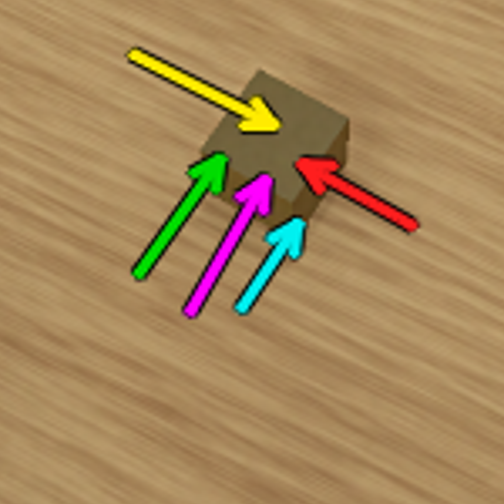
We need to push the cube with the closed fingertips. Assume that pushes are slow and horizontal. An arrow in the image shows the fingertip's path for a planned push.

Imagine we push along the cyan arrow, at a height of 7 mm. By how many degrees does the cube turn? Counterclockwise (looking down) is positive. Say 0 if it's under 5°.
30
